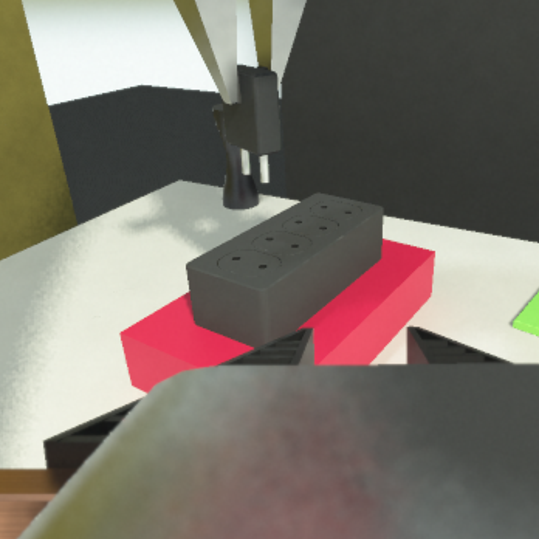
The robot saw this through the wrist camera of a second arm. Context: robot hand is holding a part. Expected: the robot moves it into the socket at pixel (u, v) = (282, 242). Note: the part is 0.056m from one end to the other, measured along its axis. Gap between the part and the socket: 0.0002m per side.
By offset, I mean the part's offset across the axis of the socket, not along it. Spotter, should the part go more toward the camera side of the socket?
No

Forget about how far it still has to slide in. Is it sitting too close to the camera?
Yes

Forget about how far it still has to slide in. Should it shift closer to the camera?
No

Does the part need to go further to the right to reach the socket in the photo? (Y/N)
Y

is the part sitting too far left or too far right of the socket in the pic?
too far left

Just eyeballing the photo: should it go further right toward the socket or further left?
It should go further right.

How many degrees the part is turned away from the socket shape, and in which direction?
18.8° clockwise

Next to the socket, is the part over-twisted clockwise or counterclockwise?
clockwise
